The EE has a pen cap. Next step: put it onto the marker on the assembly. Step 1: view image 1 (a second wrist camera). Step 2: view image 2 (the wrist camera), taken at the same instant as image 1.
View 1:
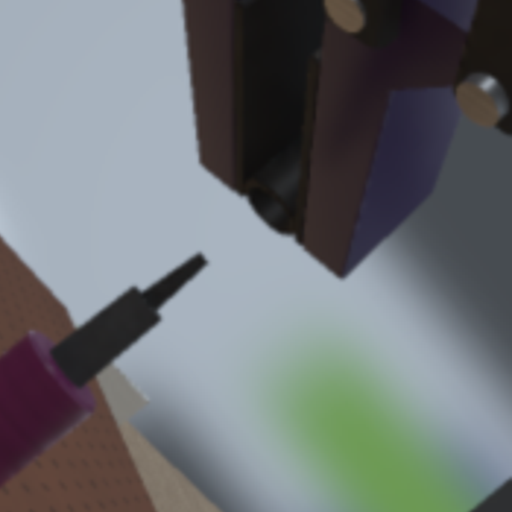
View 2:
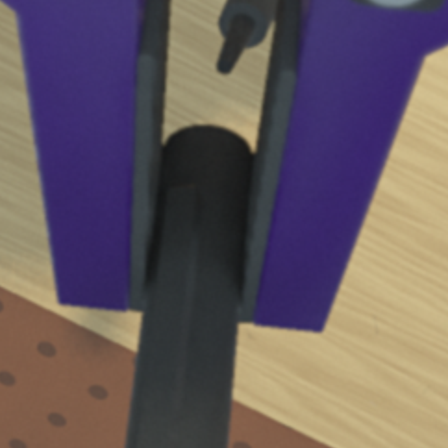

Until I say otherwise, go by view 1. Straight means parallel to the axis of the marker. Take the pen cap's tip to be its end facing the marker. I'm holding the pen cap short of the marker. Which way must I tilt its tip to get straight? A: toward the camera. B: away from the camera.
B

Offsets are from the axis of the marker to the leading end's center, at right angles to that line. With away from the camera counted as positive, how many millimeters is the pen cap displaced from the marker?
4.0 mm

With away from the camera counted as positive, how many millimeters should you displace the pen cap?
-4.0 mm
